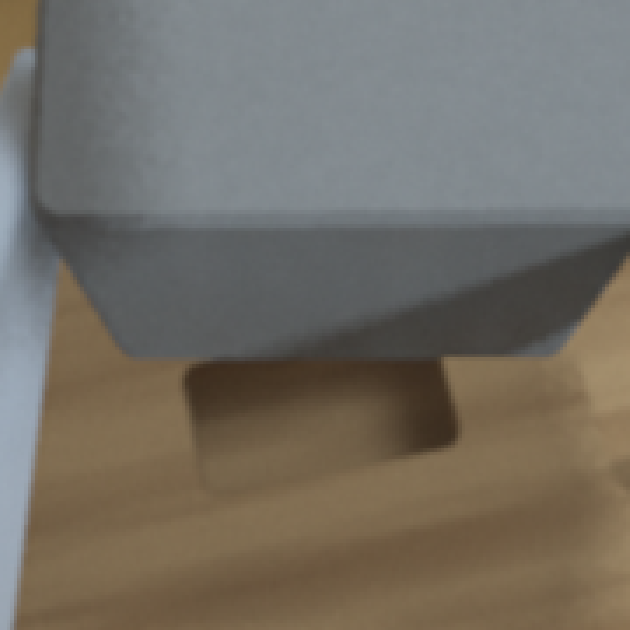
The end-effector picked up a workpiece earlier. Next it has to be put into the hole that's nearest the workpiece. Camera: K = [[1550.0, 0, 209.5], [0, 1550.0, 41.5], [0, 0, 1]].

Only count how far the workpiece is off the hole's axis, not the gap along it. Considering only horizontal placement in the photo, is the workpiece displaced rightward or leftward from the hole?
It's displaced rightward.
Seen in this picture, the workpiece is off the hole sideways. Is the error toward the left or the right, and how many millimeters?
Toward the right, 2.6 mm
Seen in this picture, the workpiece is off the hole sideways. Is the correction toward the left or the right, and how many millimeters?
Toward the left, 2.6 mm
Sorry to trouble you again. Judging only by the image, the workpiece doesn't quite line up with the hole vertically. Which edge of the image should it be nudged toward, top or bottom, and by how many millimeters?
Top, 4.2 mm
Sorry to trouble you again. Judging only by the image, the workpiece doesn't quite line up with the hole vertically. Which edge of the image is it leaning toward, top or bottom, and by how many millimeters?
Bottom, 4.2 mm
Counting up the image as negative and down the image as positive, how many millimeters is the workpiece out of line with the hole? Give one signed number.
+4.2 mm
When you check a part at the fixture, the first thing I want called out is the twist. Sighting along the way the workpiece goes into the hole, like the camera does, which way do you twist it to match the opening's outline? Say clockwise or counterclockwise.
counterclockwise
